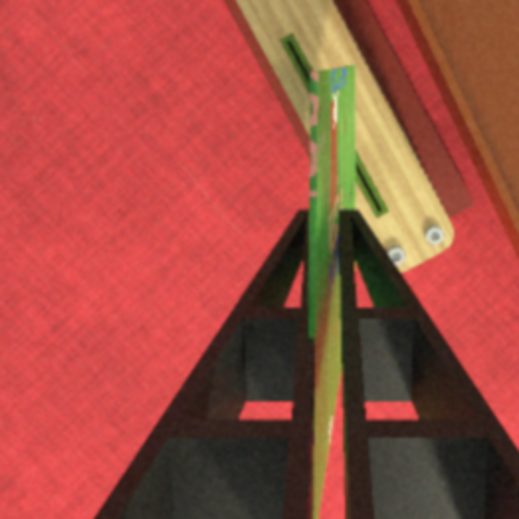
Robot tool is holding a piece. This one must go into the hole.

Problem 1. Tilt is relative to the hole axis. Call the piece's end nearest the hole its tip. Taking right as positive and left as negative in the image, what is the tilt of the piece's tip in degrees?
5°

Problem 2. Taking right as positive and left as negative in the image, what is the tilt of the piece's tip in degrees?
5°

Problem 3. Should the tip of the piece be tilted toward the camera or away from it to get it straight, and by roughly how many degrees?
Toward the camera, 8°

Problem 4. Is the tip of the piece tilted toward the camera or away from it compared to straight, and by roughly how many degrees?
Away from the camera, 8°

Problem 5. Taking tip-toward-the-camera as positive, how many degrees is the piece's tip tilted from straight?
-8 degrees

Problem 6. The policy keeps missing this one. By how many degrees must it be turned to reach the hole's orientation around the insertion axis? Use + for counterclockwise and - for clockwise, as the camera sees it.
28°

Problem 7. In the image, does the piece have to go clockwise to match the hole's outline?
No.

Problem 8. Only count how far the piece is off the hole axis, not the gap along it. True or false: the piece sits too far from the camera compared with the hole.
True

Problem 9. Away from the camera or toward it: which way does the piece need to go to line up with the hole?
toward

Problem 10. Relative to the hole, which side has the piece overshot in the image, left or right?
Right

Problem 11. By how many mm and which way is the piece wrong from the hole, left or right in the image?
4.2 mm right
